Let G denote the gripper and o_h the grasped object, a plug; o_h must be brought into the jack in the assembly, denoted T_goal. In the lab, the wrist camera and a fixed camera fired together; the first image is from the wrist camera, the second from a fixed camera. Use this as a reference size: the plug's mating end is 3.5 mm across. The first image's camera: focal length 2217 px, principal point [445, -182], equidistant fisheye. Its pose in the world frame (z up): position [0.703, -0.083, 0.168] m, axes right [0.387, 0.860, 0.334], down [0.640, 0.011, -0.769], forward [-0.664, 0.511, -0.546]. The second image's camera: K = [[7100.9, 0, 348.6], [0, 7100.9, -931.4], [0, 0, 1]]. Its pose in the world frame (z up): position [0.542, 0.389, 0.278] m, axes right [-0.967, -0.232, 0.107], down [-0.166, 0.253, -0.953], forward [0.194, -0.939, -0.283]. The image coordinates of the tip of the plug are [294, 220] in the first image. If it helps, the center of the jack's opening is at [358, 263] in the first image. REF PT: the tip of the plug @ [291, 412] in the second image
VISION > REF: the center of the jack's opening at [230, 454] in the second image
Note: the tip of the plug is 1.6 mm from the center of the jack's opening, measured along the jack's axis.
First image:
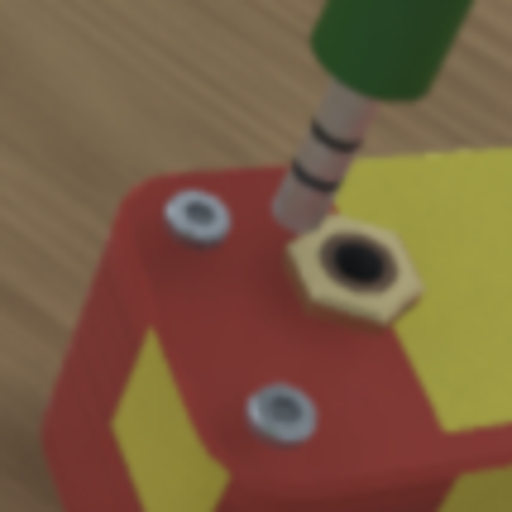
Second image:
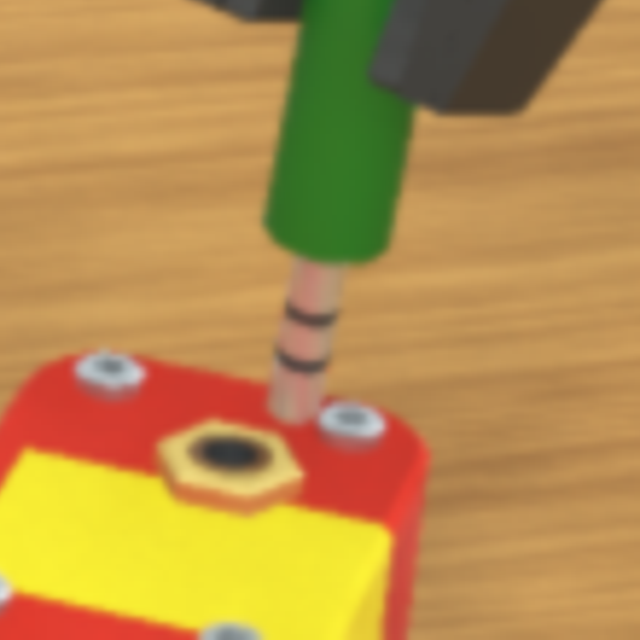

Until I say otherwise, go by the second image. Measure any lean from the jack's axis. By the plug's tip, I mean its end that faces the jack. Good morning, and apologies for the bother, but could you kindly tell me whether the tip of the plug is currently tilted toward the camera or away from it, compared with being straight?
Away

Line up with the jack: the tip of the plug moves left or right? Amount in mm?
left, 3.6 mm

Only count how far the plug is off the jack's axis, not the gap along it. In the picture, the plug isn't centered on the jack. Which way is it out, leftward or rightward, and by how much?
Rightward, 3.6 mm

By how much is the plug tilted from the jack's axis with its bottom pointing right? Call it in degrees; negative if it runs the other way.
-4

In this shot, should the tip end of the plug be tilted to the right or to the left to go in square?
It should be tilted to the right.

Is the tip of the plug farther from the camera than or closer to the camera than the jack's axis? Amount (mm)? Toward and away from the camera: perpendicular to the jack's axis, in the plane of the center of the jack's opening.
farther, 3.6 mm

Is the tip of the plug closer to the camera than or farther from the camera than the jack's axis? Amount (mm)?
farther, 3.6 mm
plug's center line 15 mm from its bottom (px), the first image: [377, 47]
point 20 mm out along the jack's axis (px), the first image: [460, 51]
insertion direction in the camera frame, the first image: [-0.33, 0.77, 0.55]
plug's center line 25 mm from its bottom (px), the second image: [355, 81]
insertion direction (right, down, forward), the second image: [-0.11, 0.95, 0.28]
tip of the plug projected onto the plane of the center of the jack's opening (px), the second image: [288, 434]
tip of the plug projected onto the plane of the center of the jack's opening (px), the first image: [287, 236]
